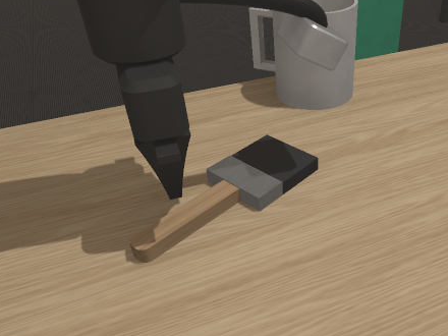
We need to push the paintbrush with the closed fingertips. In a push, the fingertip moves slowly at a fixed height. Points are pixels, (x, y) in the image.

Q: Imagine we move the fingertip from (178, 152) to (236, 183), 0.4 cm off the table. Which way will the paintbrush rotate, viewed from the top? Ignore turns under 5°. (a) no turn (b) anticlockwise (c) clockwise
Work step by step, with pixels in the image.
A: In the image, it goes mostly right.
The center of mass is at (240, 184).
The push's line passes through the center of mass.
Pushing right, through the center of mass, slides it with almost no turn.
Answer: a
